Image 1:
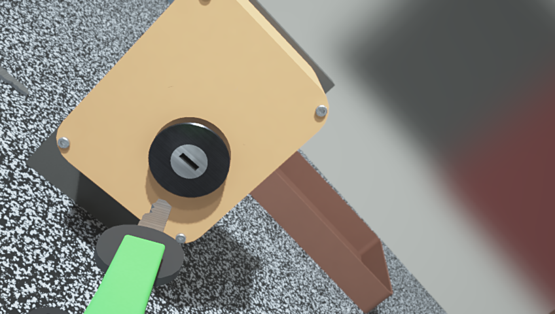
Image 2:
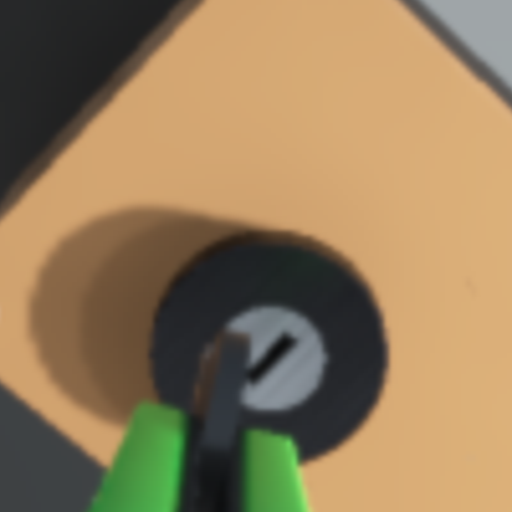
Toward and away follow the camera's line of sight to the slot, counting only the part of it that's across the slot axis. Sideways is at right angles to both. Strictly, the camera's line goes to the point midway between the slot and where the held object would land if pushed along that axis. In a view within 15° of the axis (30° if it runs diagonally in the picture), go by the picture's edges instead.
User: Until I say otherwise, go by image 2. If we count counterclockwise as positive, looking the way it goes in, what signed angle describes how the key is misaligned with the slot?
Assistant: 27.1°
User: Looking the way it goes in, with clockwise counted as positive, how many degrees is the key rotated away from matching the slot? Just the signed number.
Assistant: -27.1
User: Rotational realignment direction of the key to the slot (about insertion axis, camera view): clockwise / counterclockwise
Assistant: clockwise
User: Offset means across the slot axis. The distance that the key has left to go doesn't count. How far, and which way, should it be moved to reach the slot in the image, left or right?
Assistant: 7.2 mm right
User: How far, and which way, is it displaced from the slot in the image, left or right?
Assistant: 7.2 mm left
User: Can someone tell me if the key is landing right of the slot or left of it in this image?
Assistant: It's landing left of it.
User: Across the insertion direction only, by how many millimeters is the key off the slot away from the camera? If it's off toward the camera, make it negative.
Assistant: -6.8 mm
